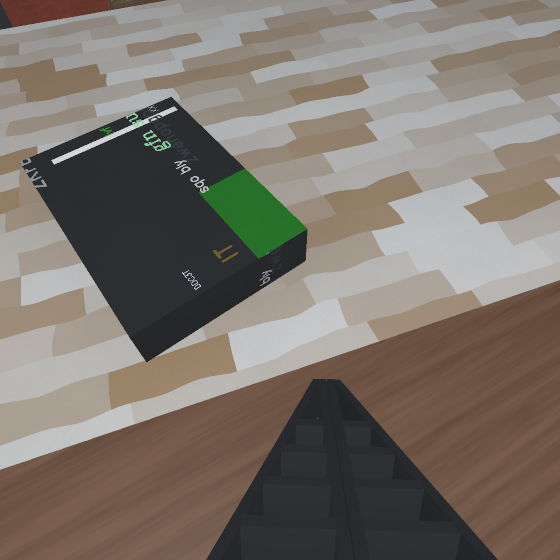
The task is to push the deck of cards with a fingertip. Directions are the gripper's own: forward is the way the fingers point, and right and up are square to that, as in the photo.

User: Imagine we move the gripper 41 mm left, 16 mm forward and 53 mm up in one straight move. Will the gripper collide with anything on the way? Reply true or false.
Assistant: false
